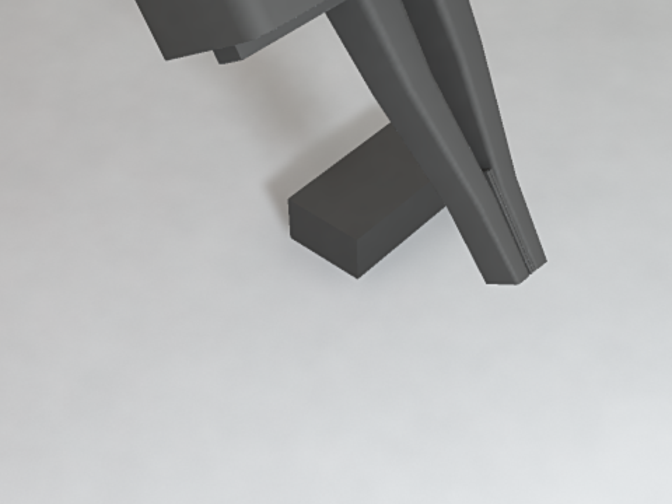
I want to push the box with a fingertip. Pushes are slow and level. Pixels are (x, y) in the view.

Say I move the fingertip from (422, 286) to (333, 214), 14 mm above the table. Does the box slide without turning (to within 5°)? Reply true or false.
false
